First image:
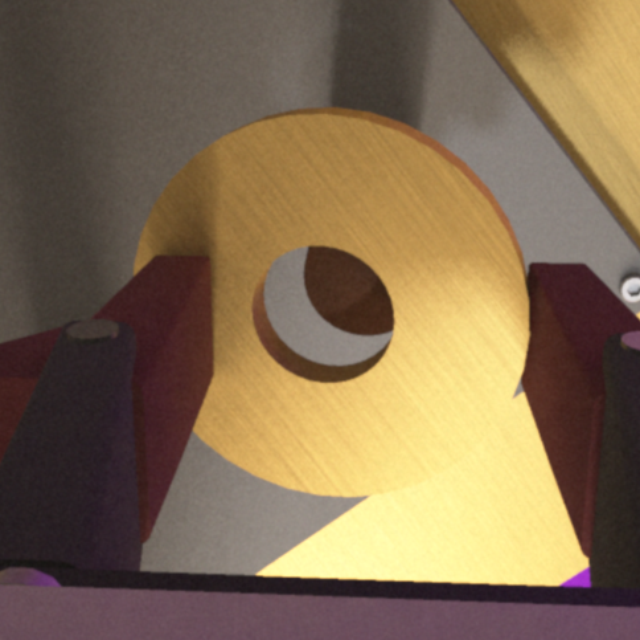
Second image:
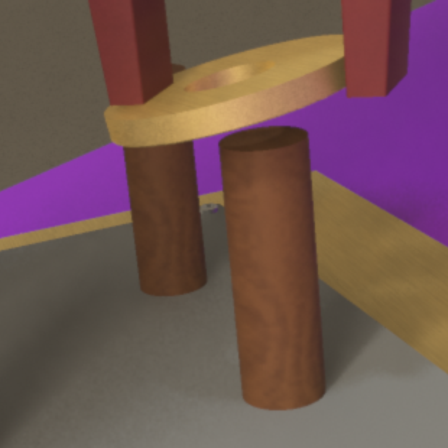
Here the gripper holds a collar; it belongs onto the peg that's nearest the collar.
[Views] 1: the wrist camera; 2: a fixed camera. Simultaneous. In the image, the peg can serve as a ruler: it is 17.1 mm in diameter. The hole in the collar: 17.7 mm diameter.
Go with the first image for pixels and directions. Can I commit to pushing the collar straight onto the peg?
Not yet. Tilt the collar's rear end 10° right, pivoting on its leading end. Move the collar 4 mm right and 1 mm to the near side. Then push it straight on.
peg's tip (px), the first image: (367, 276)
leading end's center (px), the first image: (331, 300)
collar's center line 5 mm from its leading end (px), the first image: (322, 314)
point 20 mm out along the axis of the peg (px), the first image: (366, 334)
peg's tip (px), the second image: (263, 138)
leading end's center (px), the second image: (236, 103)
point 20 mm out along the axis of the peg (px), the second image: (254, 33)
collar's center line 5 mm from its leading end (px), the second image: (229, 77)
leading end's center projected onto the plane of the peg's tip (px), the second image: (239, 140)
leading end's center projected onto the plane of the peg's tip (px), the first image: (333, 281)
